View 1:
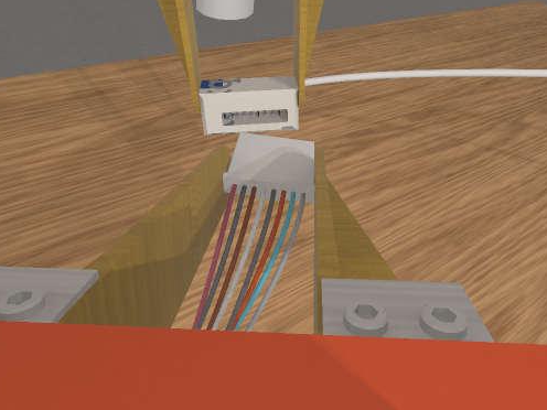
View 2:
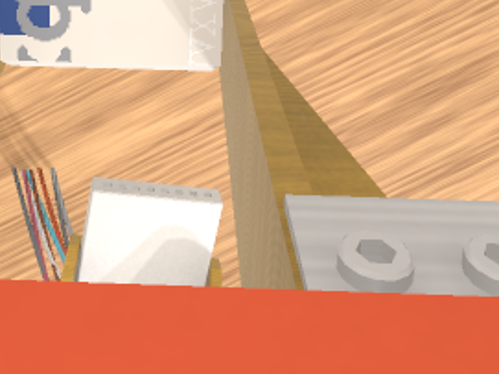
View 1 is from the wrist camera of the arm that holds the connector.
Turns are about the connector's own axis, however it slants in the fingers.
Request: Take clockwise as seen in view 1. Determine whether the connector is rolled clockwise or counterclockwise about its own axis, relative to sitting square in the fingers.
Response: clockwise

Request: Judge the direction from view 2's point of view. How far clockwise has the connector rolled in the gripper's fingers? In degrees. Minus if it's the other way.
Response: -7
